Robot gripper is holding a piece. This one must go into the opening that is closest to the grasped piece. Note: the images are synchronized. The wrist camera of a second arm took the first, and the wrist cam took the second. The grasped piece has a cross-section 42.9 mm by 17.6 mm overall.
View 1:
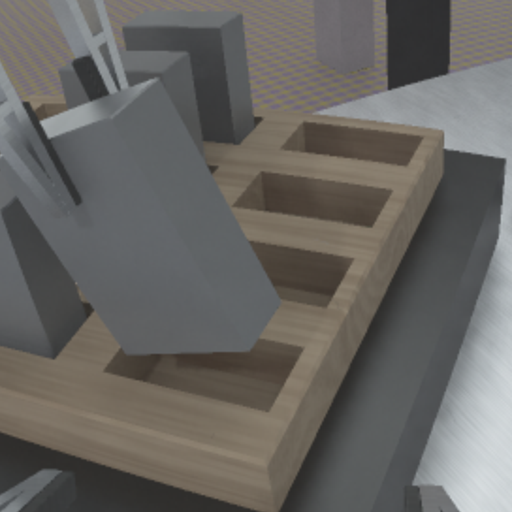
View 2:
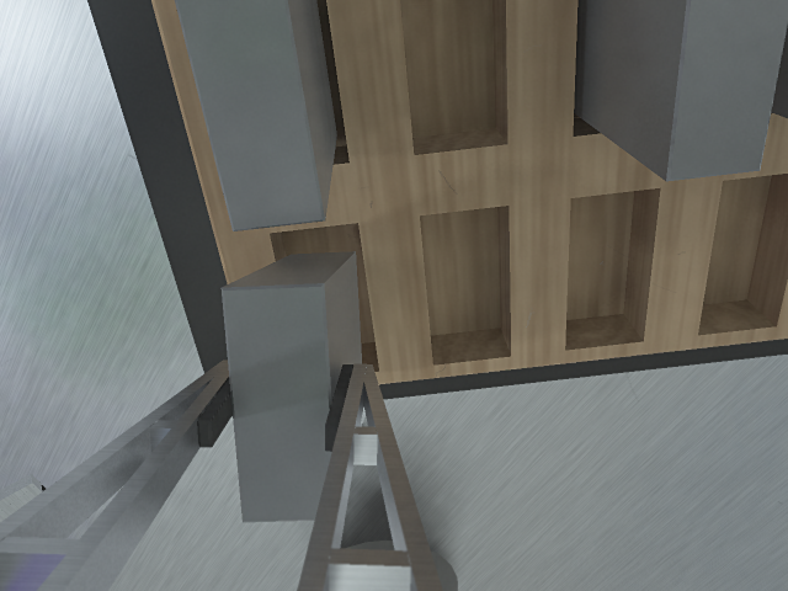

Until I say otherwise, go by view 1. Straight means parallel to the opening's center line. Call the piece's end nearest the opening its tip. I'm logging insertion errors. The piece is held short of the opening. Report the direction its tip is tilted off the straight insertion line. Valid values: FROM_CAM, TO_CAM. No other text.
TO_CAM

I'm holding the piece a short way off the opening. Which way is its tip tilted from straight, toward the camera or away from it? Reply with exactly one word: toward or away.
toward

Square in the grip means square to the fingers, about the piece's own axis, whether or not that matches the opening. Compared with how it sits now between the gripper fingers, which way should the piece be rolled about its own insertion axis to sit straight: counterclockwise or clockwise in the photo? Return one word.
clockwise

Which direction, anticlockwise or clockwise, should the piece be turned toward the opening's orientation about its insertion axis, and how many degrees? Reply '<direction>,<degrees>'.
anticlockwise,4

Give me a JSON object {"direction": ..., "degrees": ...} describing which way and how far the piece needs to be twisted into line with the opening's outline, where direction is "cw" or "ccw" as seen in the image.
{"direction": "ccw", "degrees": 4}

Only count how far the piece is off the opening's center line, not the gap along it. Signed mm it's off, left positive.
-1.5 mm

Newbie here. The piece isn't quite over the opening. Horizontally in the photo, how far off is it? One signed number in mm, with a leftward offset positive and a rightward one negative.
-1.5 mm

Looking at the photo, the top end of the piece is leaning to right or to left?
left
